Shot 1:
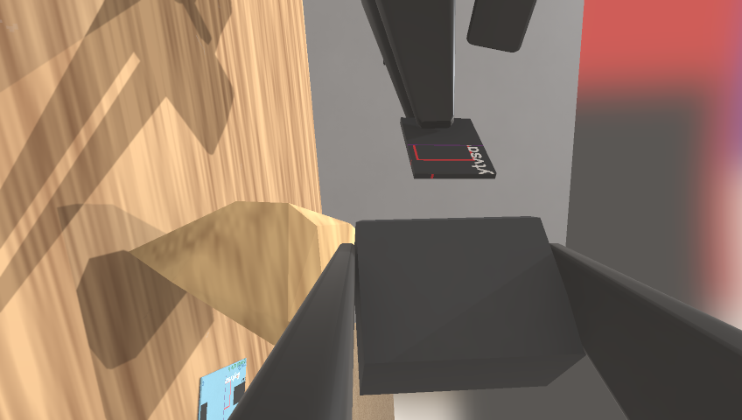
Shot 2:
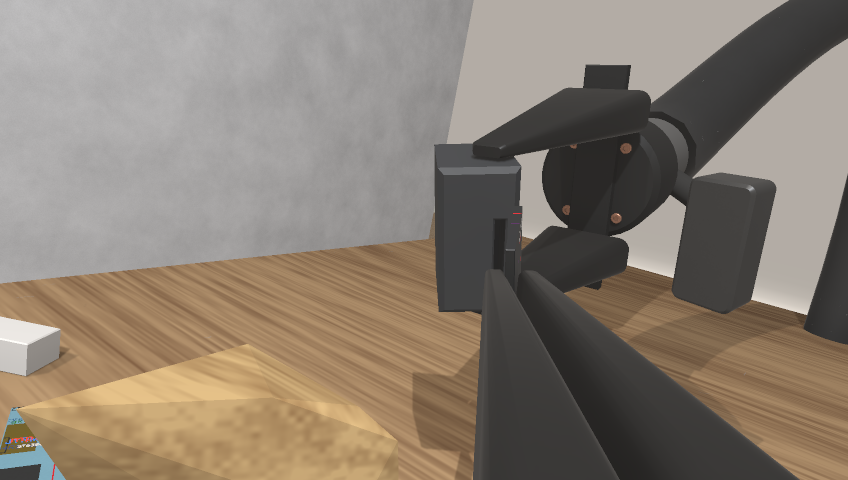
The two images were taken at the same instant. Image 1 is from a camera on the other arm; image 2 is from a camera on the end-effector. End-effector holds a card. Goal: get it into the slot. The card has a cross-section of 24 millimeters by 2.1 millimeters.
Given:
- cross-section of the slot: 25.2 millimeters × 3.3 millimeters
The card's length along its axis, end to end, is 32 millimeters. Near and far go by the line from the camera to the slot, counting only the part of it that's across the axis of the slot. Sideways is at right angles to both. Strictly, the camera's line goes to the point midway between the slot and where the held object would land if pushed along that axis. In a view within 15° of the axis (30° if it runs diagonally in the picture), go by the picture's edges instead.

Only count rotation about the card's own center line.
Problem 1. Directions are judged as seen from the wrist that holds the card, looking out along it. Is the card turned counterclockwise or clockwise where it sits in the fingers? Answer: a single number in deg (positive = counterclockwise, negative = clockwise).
5
